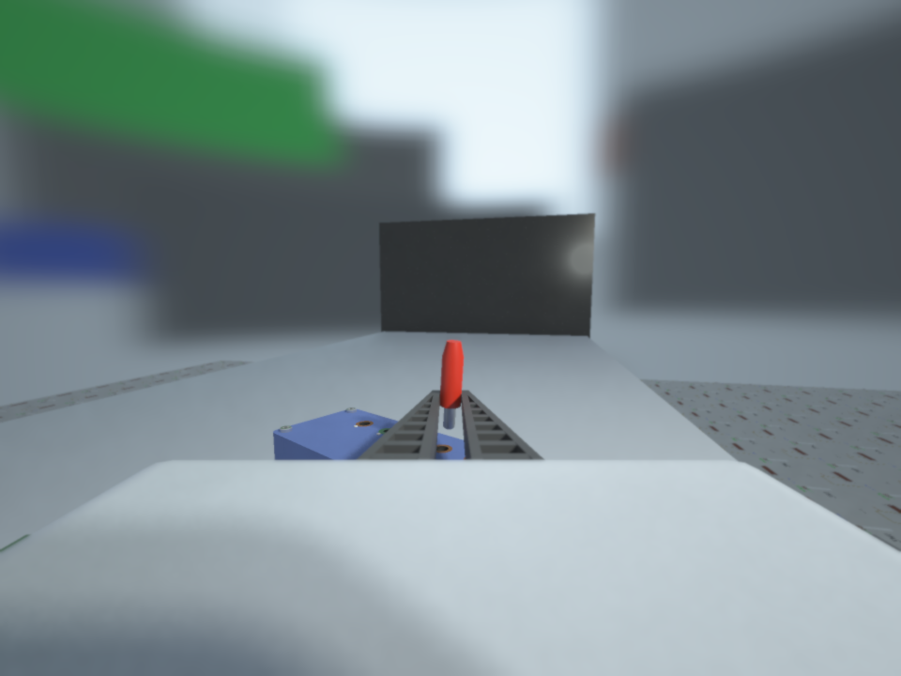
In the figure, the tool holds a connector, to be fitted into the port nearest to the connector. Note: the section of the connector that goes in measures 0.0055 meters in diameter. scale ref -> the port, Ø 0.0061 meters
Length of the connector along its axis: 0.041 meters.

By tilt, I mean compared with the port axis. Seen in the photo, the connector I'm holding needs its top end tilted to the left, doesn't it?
Yes

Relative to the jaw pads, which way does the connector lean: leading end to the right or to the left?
left

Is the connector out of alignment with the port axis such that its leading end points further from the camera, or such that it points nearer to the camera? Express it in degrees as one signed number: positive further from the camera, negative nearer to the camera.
3.1

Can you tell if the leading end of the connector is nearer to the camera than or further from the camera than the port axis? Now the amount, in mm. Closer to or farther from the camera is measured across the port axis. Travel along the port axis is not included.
3.4 mm further

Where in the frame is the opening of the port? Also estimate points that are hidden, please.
(442,448)

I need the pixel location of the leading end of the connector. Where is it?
(448,427)

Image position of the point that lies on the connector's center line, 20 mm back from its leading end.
(451,386)

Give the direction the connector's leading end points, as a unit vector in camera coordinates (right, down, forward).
[-0.06, 0.98, 0.16]

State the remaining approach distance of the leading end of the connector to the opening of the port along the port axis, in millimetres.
8.6 mm

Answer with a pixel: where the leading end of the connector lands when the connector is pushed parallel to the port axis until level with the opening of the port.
(448,445)

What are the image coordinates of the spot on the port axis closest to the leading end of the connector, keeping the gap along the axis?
(441,430)
